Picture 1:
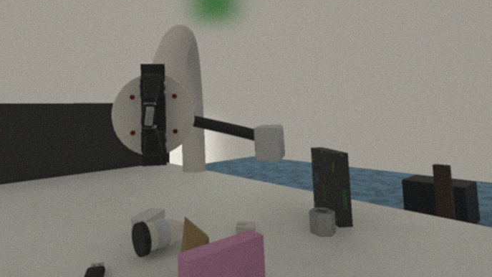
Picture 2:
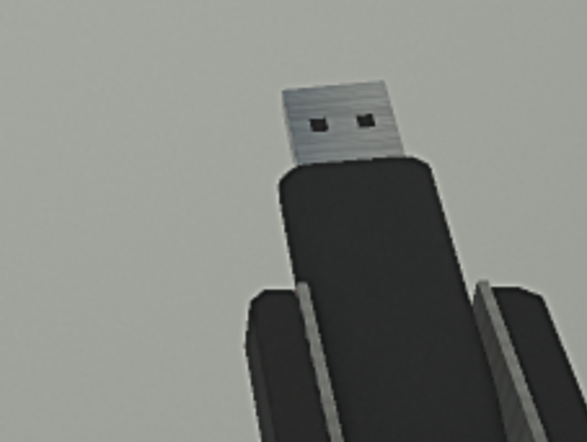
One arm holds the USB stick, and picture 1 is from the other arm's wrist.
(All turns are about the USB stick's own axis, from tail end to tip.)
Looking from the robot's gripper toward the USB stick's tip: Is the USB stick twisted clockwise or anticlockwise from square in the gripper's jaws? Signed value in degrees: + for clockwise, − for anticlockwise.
-7
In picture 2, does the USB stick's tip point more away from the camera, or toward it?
away
